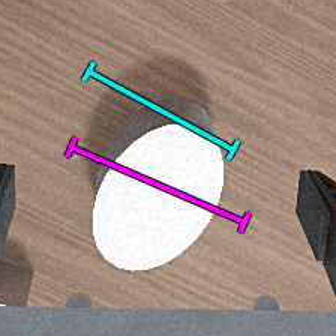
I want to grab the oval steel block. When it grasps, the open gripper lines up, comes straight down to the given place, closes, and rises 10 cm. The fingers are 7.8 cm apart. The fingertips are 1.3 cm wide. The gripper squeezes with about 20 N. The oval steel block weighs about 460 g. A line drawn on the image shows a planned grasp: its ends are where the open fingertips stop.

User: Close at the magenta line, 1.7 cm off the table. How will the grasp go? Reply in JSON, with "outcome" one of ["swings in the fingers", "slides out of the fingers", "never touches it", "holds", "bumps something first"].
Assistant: {"outcome": "holds"}
